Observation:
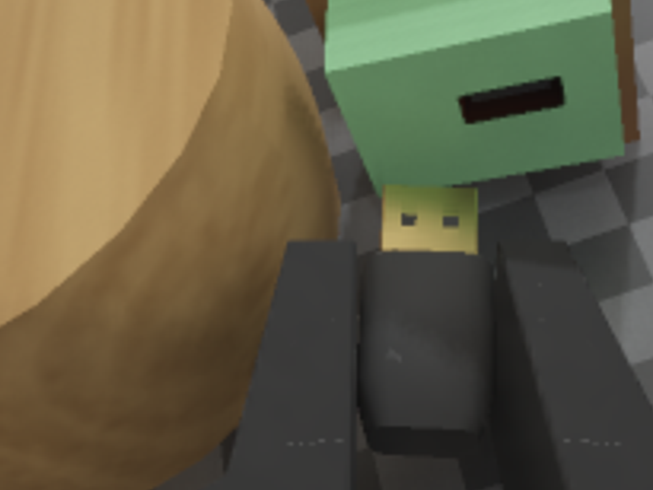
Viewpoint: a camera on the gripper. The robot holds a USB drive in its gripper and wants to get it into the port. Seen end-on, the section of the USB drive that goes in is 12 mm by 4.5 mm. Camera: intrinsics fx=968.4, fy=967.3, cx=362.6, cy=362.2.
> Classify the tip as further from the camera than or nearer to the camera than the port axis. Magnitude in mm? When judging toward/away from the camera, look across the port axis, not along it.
further, 10.0 mm

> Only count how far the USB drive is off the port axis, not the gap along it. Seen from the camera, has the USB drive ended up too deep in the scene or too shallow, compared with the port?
Too deep

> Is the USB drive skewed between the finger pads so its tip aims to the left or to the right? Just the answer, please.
right

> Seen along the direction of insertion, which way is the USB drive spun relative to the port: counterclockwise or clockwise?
It's spun clockwise.

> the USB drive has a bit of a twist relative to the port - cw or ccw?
cw

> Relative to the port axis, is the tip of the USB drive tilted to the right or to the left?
right

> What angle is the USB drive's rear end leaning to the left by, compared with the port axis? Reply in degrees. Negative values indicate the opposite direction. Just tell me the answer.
2

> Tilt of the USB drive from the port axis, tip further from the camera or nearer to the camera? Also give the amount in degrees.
nearer, 1°
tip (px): (429, 196)
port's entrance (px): (511, 101)
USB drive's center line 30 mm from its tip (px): (423, 402)
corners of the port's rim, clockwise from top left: (456, 96), (561, 75), (566, 105), (464, 125)
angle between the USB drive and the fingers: 29°
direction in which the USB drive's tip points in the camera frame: [0.06, -0.88, 0.48]
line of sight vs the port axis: 46°
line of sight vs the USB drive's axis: 51°
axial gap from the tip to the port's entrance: 5.7 mm
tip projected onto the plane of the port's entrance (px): (429, 162)
